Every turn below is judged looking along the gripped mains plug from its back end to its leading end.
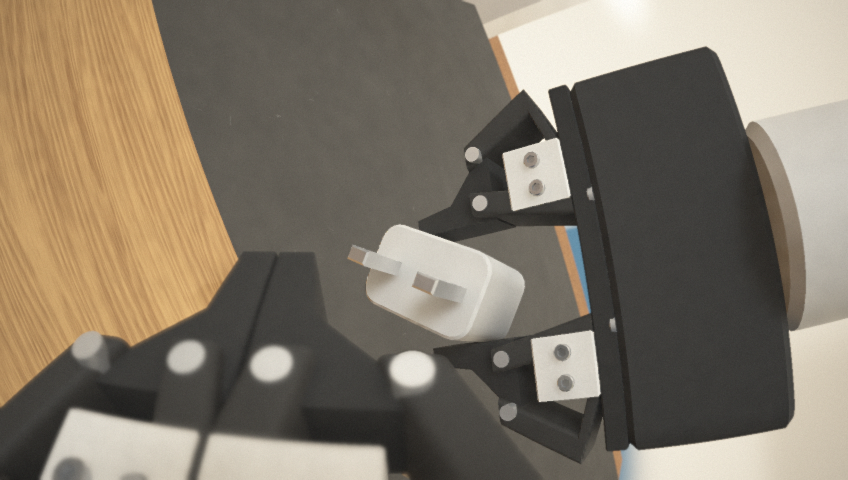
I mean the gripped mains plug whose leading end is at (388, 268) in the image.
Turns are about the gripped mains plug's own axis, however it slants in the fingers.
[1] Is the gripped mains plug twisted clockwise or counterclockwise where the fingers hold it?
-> Counterclockwise
